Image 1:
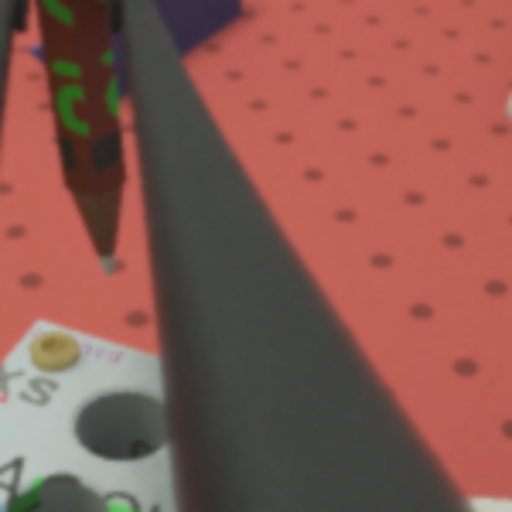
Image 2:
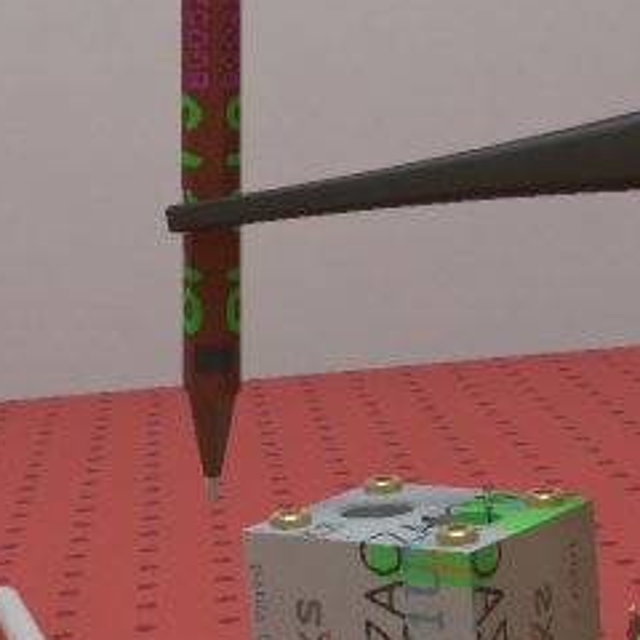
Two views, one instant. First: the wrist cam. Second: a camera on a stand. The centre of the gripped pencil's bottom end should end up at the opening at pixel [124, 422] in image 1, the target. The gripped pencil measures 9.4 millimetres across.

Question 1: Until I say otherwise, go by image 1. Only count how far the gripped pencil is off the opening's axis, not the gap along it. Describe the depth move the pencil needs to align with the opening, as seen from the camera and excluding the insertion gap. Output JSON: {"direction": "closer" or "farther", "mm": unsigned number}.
{"direction": "closer", "mm": 26.5}

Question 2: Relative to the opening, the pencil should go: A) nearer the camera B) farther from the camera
A

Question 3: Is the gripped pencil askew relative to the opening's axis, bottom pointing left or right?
right

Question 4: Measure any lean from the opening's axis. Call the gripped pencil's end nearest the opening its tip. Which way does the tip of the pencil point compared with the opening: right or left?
Right

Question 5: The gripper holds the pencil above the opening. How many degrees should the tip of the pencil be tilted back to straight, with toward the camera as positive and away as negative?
+6°

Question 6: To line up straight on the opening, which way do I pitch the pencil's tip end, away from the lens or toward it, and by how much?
Toward the lens, 6°
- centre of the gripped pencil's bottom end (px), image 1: (109, 274)
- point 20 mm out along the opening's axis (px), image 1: (119, 301)
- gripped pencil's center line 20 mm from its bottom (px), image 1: (94, 166)
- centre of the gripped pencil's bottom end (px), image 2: (212, 503)
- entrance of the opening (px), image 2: (376, 509)
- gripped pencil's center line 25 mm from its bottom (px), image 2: (212, 352)
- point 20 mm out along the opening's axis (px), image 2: (367, 386)
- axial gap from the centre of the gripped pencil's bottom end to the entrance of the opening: 2.3 mm
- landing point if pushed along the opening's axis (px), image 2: (213, 517)
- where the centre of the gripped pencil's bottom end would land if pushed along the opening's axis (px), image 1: (109, 287)
